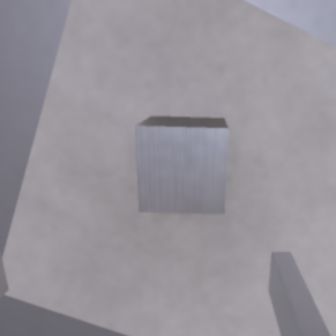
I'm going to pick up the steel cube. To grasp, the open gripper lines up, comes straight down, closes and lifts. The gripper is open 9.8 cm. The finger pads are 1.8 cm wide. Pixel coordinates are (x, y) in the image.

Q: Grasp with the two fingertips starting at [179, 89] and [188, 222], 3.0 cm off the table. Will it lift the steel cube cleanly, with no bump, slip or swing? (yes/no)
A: yes
